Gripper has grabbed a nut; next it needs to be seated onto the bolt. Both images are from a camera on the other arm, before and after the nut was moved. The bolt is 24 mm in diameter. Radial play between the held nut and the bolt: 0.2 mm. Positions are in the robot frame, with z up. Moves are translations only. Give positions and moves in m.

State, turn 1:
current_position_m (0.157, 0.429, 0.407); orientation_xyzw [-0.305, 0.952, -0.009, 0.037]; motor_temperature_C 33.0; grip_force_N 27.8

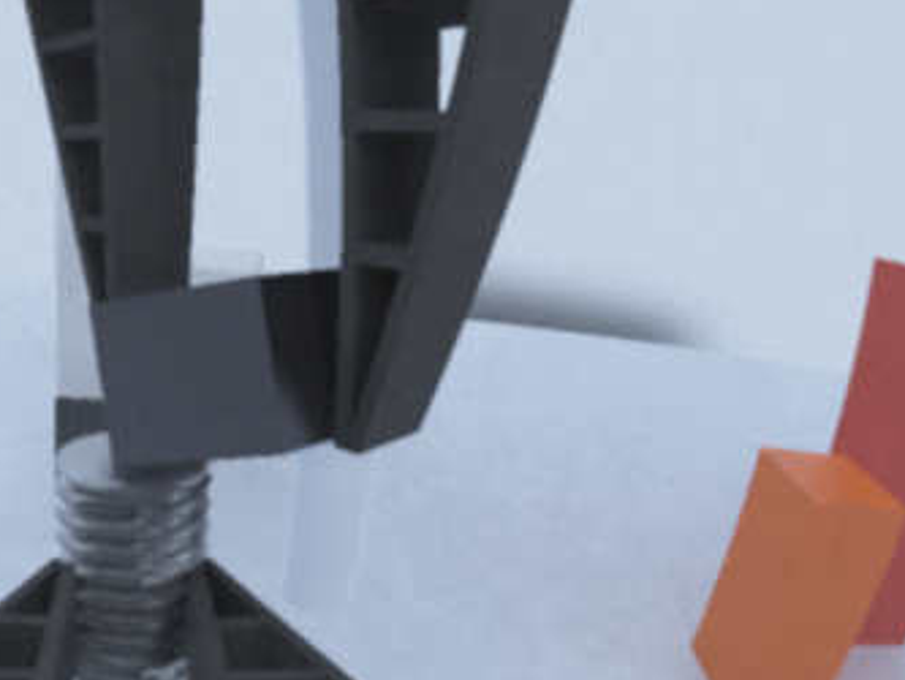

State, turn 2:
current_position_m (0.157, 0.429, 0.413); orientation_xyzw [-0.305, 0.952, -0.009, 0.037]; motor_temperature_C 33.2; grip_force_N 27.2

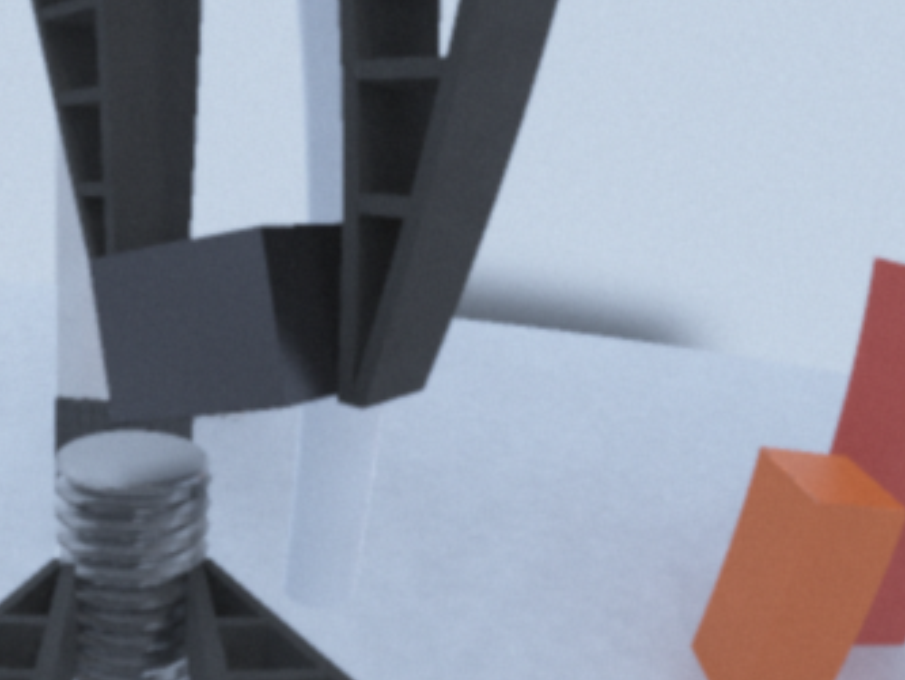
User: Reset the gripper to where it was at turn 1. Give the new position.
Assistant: (0.157, 0.429, 0.407)

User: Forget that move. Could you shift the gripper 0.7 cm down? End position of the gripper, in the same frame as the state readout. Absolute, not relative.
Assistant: (0.157, 0.429, 0.406)
